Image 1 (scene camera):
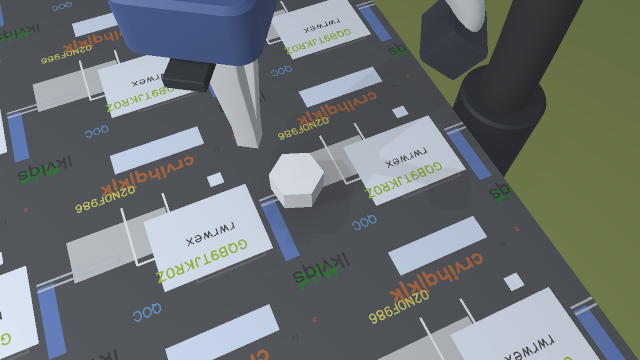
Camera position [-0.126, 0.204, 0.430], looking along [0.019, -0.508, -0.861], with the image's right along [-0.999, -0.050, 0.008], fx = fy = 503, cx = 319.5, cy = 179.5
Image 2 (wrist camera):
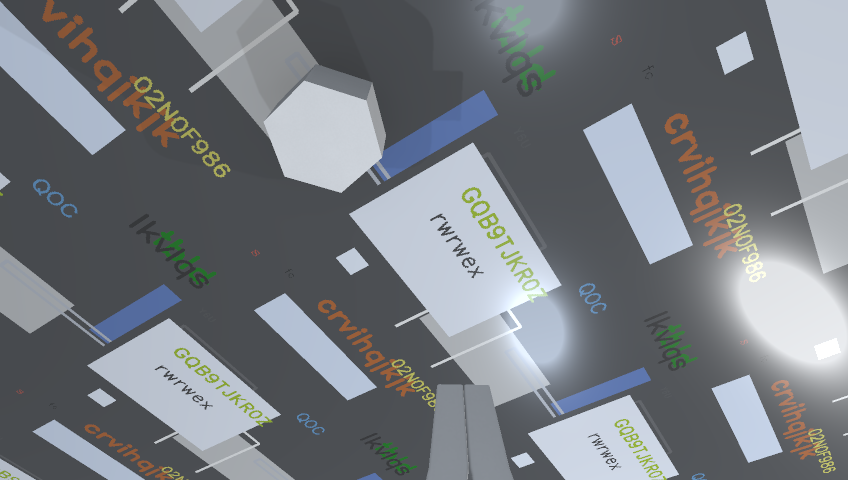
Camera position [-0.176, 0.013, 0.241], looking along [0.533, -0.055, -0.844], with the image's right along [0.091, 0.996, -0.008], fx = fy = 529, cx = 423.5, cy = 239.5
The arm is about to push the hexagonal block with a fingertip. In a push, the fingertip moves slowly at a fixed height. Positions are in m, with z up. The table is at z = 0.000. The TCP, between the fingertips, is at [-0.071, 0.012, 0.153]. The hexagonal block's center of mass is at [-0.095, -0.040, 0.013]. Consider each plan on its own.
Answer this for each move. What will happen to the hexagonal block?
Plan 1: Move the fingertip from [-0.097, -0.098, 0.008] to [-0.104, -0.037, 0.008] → It slides, and turns clockwise by about 30° (seen from above).
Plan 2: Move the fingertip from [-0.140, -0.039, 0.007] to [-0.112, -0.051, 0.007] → It slides, and turns counterclockwise by about 20° (seen from above).
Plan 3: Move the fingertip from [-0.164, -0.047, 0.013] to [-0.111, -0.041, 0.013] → It slides along with almost no turn.
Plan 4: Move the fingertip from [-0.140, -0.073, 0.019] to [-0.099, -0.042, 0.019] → It slides along with almost no turn.
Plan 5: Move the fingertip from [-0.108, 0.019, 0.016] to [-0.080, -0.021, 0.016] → It slides, and turns clockwise by about 25° (seen from above).
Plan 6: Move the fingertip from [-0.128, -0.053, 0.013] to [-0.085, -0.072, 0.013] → It slides, and turns counterclockwise by about 25° (seen from above).
